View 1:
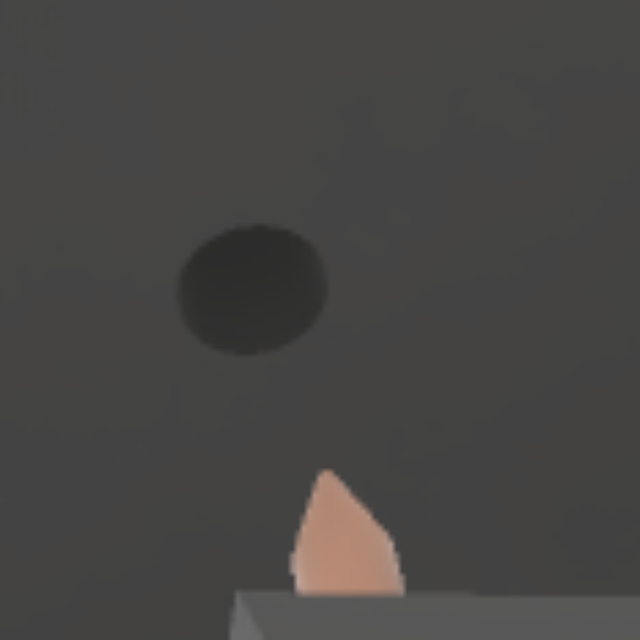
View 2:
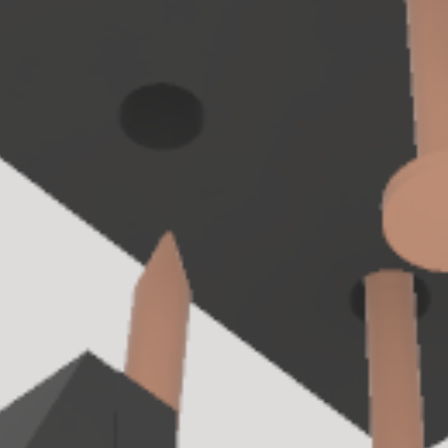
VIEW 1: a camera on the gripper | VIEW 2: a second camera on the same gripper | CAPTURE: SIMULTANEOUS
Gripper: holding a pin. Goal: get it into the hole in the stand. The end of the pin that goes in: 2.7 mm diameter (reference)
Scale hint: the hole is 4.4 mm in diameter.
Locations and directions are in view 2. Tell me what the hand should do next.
Swing the pin's back end 3 degrees right, pivoting on its leading end. Then slide it straight in.
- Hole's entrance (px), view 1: [252, 290]
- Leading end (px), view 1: [325, 476]
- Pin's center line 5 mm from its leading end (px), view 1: [348, 580]
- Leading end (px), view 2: [168, 235]
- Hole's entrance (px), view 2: [162, 117]
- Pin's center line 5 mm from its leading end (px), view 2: [160, 308]
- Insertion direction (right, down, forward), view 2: [0.00, -0.69, 0.72]
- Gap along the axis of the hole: 9.4 mm
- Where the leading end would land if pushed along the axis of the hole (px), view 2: [173, 108]
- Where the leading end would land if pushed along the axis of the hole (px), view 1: [280, 291]
